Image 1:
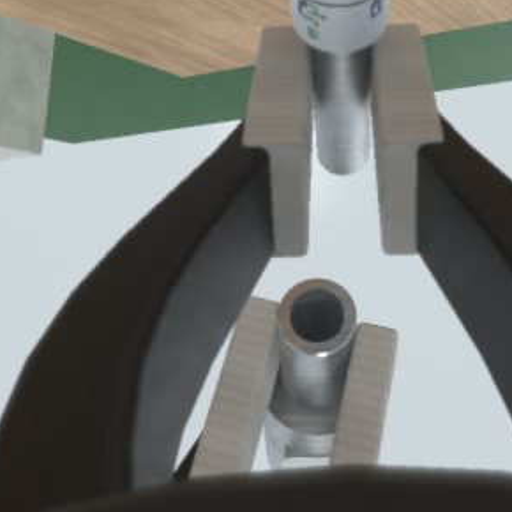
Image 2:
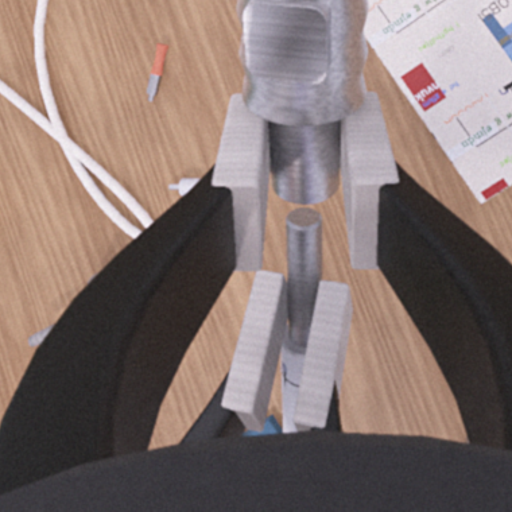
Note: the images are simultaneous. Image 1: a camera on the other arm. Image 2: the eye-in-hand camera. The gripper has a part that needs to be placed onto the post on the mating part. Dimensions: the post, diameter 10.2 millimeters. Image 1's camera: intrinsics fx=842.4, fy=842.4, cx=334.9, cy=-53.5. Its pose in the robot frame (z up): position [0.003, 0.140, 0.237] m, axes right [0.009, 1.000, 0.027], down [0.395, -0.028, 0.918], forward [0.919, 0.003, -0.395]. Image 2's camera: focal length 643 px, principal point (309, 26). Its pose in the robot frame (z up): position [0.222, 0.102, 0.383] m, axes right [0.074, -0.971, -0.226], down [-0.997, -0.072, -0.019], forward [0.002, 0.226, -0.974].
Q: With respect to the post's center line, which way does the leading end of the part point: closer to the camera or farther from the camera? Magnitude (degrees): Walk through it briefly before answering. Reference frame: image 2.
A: If it were straight, the part would be seen about 57° from end-on
It's seen about 50° from end-on
Its rear end leans 57 - 50 = 7° closer to the camera, so its leading end points farther from the camera
Answer: Farther, 7°

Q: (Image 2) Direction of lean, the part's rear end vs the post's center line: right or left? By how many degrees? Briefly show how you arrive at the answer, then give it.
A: Leading end at (305, 181)
30 mm back along its center line: (303, 68)
If it were straight, that would be at (303, 61)
The difference has a component of 0.3 px left
At about 4.71 px/mm, that's 0.3 / 4.71 = 0.1 mm
Its rear end leans asin(0.1 / 30) = 0° that way
Answer: 0°

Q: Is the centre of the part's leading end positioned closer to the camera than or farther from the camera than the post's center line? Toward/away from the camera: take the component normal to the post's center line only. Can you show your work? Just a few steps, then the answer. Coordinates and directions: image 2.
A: Image 2: leading end at (305, 181), post at (303, 216)
Image 1: leading end at (317, 315), post at (343, 153)
Let g be the gap along the axis, d the offset away from image 2's camera, and s the offset to the right in image 2
s ≈ 0.6 mm
In image 2 it looks 7.7 mm out along the axis: 0.81 g + 0.59 d = 7.7
In image 1 it looks 31.2 mm out along the axis: 0.5 g - 0.84 d - 0.21 s = 31.2
Solving: g = 25.6 mm, d = -22.1 mm
Answer: Closer

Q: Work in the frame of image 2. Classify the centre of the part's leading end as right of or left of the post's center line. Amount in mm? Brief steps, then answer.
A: Leading end at (305, 181), post at (303, 216)
Gap along the axis ≈ 25.7 mm
Pushed straight on, it lands at (306, 272)
Its miss has a component of 2.1 px right
Scale that way ≈ 3.84 px/mm
Offset = 2.1 / 3.84 = 0.5 mm
Answer: Right, 0.5 mm
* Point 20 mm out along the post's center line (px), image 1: (344, 202)
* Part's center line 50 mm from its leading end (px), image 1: (318, 416)
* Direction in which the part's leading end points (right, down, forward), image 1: [0.01, -0.76, -0.64]
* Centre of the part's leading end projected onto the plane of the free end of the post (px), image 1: (312, 260)

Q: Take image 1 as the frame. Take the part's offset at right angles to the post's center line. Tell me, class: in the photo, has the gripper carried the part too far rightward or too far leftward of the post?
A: It has carried it too far leftward.

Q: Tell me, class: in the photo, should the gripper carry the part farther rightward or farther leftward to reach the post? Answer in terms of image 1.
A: It should carry it farther rightward.
